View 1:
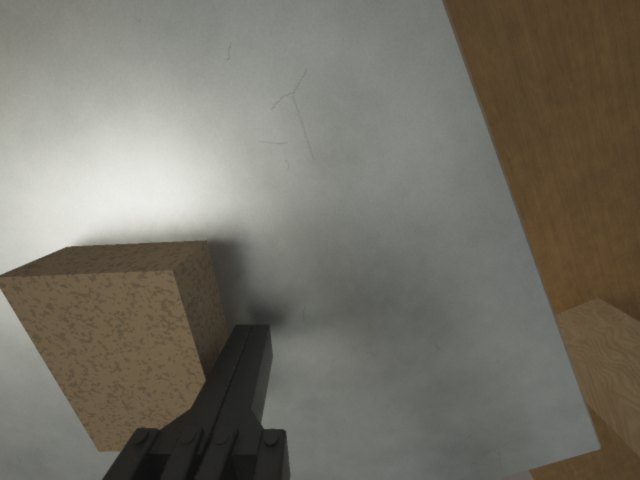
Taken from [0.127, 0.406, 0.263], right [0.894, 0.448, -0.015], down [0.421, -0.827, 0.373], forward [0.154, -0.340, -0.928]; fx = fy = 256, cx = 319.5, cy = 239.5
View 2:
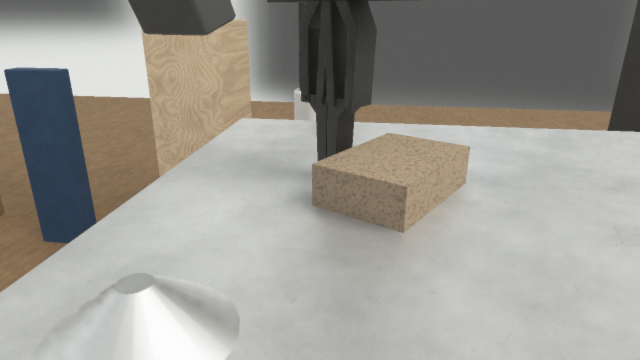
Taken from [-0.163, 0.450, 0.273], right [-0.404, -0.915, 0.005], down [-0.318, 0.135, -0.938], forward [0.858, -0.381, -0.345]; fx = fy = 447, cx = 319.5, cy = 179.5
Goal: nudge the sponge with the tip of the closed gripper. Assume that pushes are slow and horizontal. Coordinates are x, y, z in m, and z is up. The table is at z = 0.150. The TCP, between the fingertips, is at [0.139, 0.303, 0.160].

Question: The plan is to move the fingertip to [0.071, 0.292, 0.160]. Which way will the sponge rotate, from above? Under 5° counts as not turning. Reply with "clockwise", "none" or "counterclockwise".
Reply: counterclockwise

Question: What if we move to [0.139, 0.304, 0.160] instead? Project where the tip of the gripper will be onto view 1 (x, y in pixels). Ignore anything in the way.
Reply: [255, 339]

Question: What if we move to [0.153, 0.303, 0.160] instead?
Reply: [278, 350]
